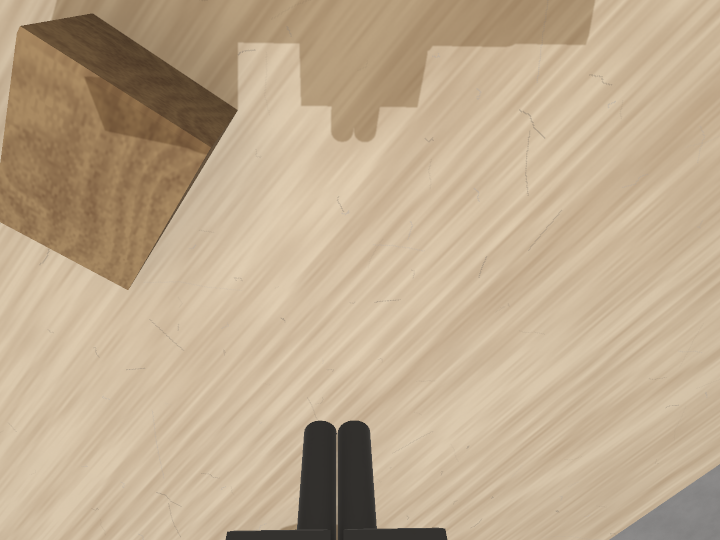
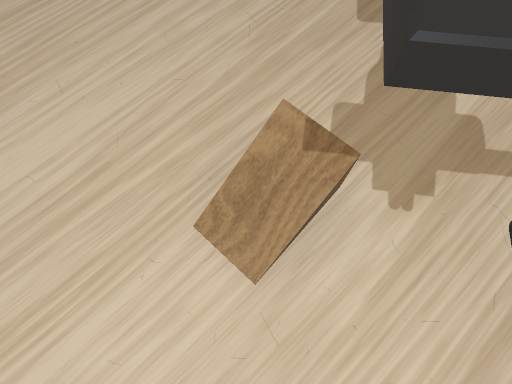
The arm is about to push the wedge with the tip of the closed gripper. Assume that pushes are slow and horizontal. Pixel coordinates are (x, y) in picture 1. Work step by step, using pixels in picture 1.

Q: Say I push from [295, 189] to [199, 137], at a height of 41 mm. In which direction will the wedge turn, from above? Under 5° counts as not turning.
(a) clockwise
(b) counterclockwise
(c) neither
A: Center of mass: [112, 149]
Looking along the push, its line passes 26 mm right of the center of mass.
Pushing on the right turns it counterclockwise.
Answer: b
